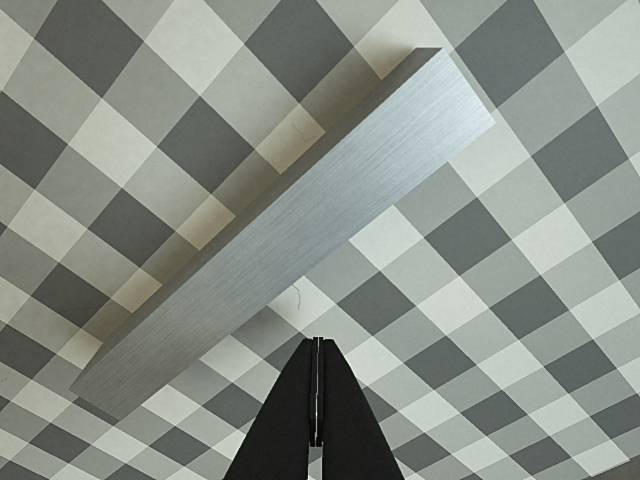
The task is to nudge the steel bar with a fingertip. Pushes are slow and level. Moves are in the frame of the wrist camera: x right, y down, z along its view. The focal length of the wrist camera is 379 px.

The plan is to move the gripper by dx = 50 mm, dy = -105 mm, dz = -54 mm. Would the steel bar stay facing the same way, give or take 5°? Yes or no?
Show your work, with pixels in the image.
The push goes from (318, 349) to (513, 1).
In the image, it goes mostly up.
The center of mass is at (249, 258). Projected to the push's height, it's at (245, 270).
The push's line passes right of the center of mass.
Pushing up, right of the center of mass, turns it counterclockwise.
Answer: No

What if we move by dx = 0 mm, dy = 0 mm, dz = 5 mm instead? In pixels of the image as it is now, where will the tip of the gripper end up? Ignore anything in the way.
(318, 346)
